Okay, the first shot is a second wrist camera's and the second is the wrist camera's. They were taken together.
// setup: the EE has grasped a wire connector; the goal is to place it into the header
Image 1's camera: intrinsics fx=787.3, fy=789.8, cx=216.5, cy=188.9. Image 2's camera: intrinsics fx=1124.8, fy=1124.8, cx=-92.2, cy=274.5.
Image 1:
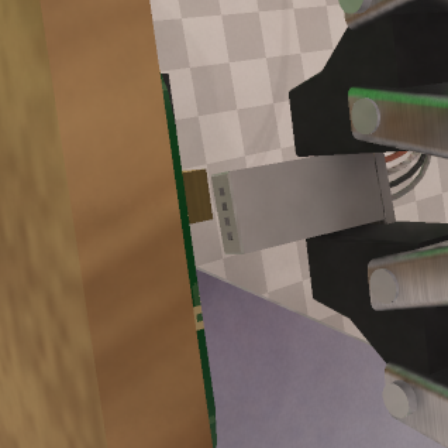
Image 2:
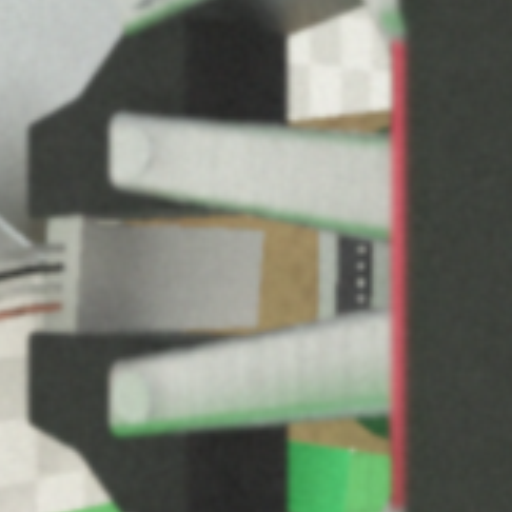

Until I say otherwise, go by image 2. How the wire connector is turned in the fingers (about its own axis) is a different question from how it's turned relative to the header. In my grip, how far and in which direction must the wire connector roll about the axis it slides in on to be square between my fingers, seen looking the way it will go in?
5° counterclockwise

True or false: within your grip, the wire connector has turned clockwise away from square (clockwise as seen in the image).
True

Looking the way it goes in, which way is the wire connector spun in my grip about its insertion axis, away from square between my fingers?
Clockwise

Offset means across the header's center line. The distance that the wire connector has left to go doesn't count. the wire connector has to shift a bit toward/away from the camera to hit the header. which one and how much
toward, 3.9 mm

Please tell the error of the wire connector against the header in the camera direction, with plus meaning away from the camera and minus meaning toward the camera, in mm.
+3.9 mm

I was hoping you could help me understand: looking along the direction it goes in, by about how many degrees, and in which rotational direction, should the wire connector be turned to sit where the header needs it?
4° counterclockwise
